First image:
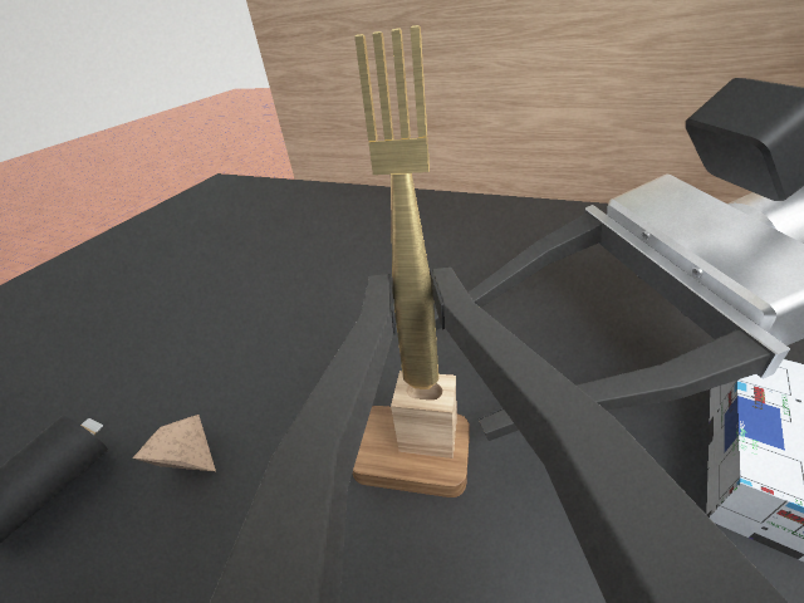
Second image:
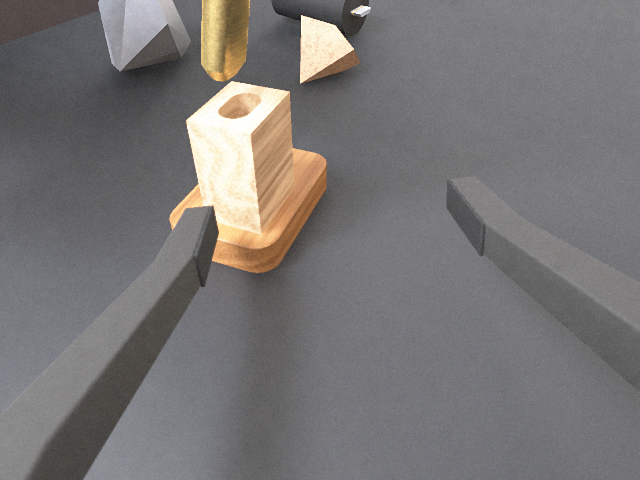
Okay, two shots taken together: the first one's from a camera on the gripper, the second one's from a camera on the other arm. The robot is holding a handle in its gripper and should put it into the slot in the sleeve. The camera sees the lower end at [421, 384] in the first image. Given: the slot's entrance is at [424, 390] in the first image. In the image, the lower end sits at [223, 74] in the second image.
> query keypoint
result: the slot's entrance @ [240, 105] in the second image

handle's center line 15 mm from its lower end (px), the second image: [225, 22]
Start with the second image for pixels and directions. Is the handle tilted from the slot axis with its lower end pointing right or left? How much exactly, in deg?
left, 9°
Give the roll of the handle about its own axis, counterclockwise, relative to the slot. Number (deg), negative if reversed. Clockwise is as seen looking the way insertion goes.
-3
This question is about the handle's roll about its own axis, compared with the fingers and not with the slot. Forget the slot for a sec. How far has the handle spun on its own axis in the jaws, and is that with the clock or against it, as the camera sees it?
18 degrees with the clock
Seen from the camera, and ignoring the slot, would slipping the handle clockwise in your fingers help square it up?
No
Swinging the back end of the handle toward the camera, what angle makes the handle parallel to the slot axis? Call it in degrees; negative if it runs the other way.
-3
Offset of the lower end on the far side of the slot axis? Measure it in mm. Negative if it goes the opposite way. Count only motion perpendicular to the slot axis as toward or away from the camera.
+2.3
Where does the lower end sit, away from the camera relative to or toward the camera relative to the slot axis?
away
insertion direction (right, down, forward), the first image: [0.09, 0.78, 0.62]
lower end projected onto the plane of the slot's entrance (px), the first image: [422, 398]
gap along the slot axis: 9.0 mm
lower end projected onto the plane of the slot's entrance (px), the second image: [227, 102]
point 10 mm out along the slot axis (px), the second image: [236, 73]
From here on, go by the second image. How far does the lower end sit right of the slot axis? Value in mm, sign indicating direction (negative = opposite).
-3.5
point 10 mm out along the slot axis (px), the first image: [423, 375]
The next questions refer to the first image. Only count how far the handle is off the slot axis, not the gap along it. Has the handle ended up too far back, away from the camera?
No
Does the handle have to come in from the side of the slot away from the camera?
No
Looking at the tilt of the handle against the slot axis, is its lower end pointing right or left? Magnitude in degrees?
0°
